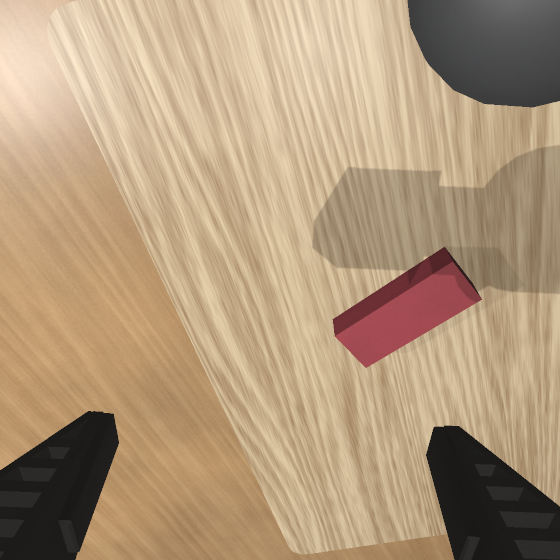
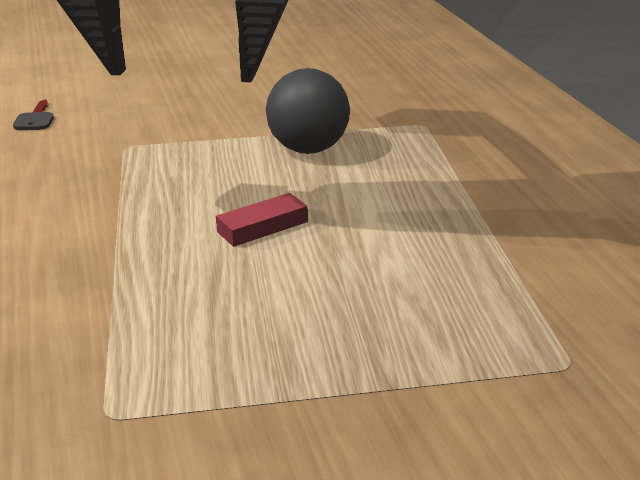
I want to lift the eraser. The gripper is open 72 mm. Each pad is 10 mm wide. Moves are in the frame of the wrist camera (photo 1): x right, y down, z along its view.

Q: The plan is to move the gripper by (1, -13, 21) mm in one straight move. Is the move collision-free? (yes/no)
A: yes
